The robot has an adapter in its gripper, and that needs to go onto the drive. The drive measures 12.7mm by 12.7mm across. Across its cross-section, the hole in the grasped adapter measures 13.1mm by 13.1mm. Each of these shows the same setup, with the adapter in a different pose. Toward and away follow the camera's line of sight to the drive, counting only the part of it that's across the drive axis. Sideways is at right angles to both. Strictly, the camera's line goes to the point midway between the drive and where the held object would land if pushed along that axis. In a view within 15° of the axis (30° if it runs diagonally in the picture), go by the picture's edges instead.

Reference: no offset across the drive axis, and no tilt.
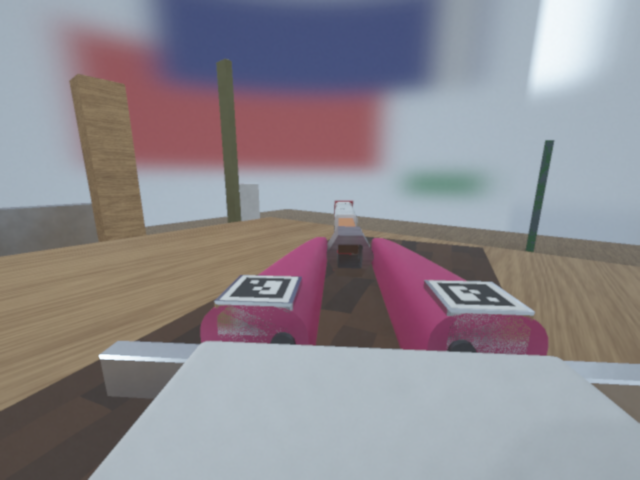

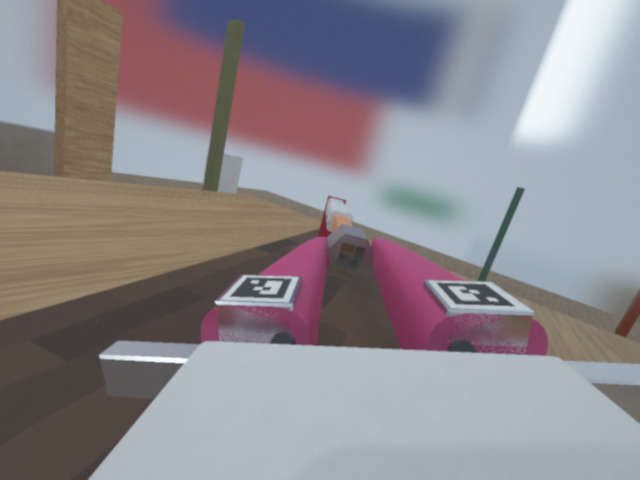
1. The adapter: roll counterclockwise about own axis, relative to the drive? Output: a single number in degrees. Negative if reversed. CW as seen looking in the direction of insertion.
0

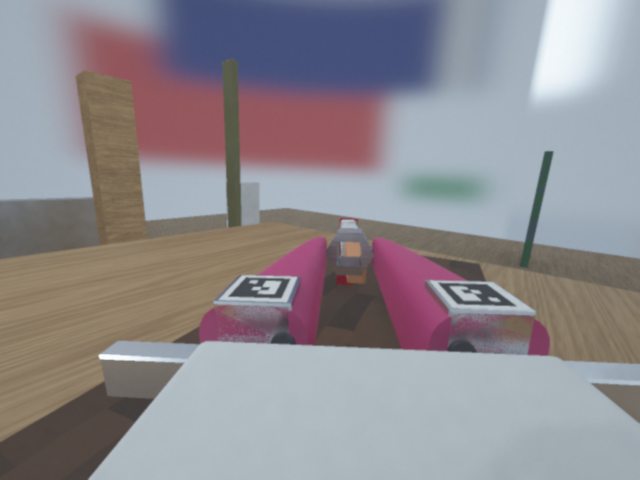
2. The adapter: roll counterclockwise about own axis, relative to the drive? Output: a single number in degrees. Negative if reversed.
2

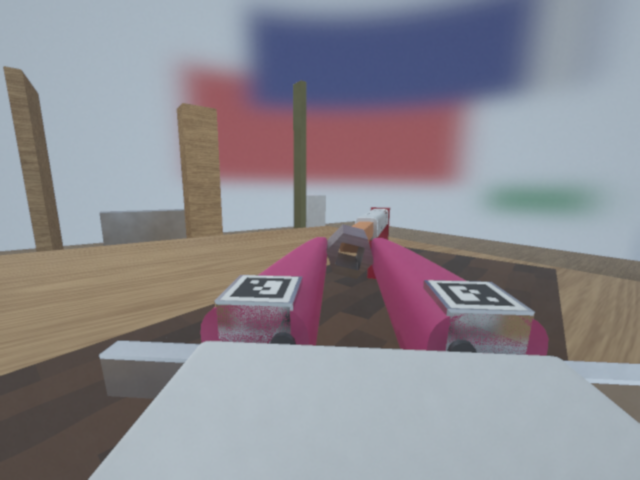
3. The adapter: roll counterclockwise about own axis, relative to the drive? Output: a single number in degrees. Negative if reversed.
-13

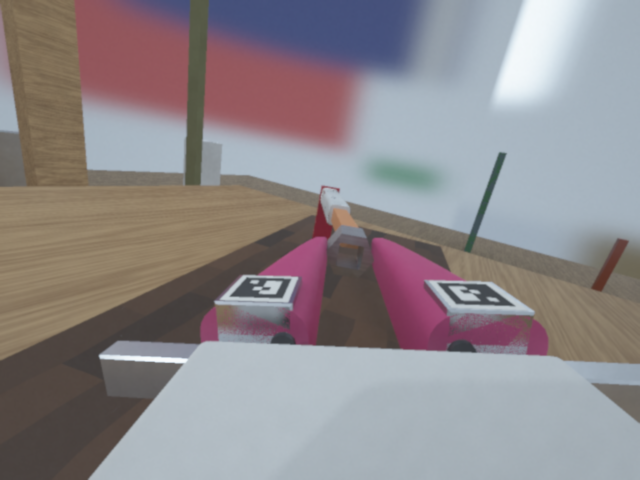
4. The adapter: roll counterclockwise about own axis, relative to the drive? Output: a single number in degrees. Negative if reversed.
0

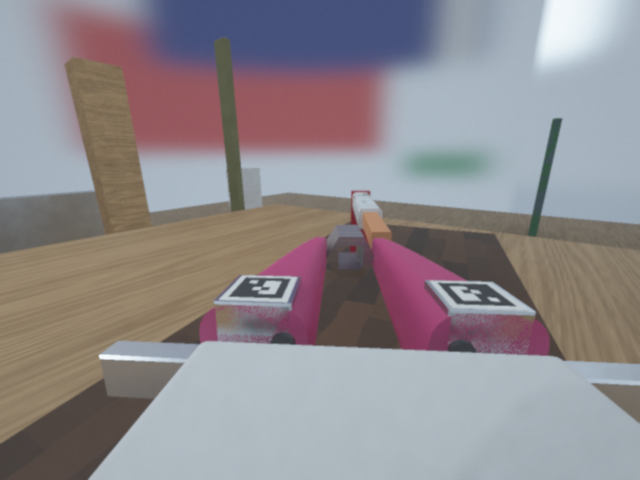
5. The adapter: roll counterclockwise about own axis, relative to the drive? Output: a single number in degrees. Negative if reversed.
-1

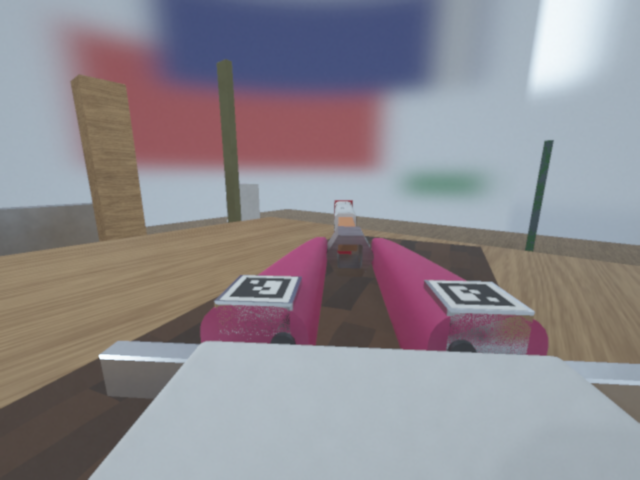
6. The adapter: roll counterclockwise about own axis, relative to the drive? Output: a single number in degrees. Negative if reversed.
0

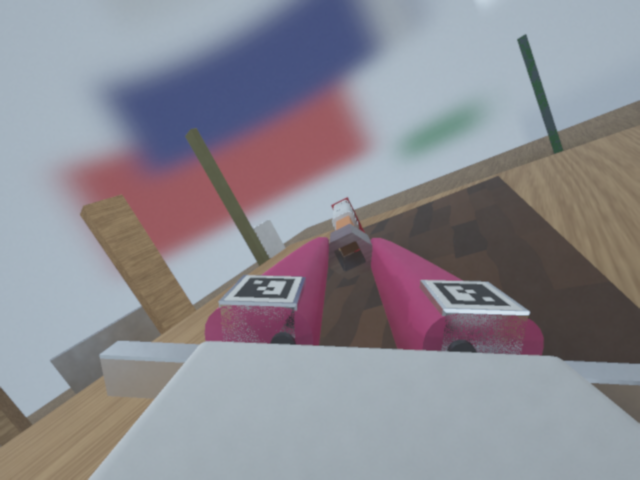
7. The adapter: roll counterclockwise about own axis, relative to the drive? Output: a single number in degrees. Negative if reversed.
0
